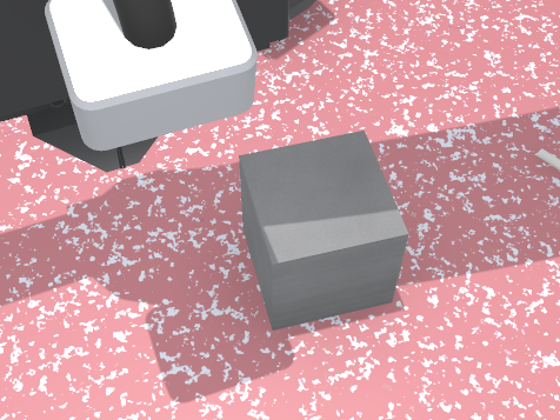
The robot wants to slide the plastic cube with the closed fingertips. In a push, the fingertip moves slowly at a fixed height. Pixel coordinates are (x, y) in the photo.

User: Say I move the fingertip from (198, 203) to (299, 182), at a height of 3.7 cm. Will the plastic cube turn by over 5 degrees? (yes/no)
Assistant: yes
